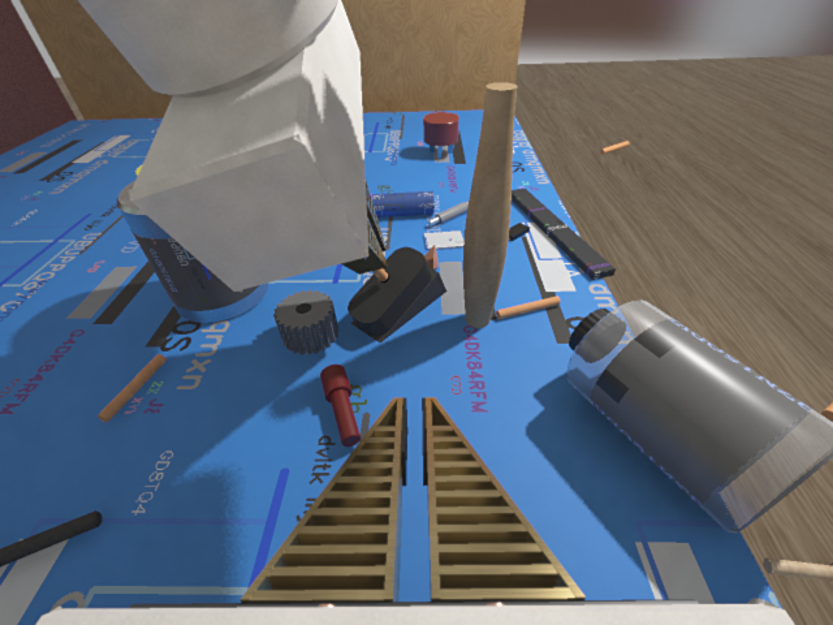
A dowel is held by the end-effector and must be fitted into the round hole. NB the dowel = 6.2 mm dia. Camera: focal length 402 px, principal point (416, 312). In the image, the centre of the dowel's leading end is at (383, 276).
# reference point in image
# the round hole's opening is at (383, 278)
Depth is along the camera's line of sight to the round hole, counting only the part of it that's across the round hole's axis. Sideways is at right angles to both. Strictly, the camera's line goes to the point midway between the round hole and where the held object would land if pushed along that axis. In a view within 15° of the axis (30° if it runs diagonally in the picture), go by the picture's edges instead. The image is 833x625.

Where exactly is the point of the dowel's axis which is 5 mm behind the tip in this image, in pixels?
(380, 273)

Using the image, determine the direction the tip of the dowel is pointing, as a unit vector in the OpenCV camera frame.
[0.36, 0.40, 0.84]

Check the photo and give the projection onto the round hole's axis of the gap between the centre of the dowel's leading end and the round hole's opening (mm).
5 mm

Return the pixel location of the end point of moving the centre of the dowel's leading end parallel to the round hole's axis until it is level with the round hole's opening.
(385, 281)

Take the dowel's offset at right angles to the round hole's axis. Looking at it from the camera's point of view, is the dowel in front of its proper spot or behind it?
front

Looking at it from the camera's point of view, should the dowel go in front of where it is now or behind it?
behind

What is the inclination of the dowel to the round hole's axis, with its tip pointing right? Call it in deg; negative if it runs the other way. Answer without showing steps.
8

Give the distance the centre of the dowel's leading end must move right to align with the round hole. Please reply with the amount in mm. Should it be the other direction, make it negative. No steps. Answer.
0

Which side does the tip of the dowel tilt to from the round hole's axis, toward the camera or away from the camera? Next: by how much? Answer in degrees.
Hard to tell from this view: somewhere between 4° toward and 31° away. A closer look or another angle would help.

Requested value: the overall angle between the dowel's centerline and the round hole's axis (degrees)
8°
